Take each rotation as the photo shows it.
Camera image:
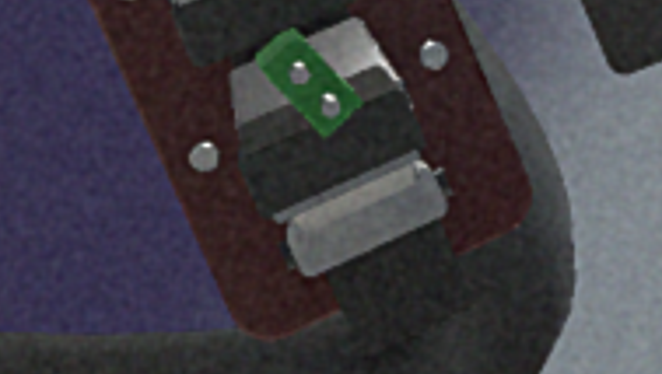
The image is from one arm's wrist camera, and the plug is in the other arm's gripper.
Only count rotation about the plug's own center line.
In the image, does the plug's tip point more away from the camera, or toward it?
toward

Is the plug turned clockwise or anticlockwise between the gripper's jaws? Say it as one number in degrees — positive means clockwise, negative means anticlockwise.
-19
